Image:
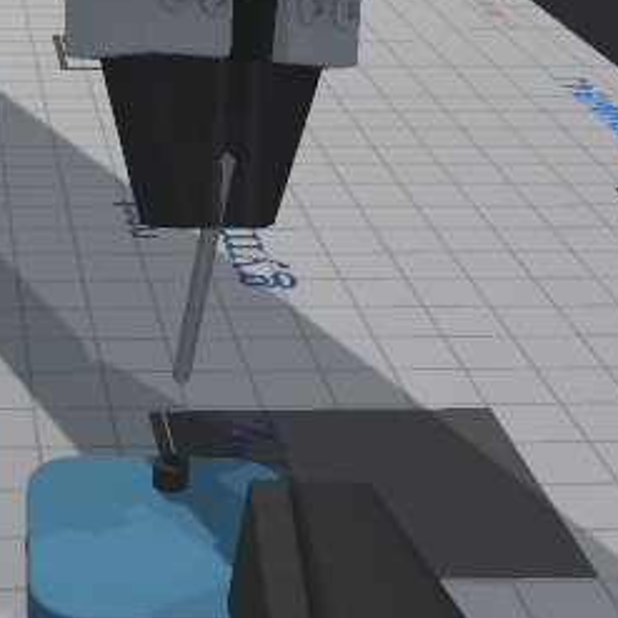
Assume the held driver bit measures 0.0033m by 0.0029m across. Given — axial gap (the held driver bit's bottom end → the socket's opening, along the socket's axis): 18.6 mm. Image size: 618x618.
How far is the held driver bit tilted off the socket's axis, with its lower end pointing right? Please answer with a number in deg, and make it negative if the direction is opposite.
-5
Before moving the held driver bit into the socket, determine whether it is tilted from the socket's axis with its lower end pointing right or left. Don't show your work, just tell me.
left
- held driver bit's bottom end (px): [180, 378]
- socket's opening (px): [171, 461]
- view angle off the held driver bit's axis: 51°
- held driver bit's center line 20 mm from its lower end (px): [198, 290]
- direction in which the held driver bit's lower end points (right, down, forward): [-0.07, 0.71, 0.70]
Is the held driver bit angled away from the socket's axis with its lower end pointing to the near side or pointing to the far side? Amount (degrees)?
far side, 11°
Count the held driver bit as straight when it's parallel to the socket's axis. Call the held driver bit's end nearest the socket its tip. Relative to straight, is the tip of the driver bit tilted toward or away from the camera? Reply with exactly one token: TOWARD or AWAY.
AWAY
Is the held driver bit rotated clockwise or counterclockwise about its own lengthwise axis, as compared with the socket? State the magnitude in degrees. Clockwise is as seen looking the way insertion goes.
Unclear from this view: probably between 15° clockwise and 49° counterclockwise. I'd look again from closer, or from another side.
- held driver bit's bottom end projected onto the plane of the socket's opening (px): [172, 465]
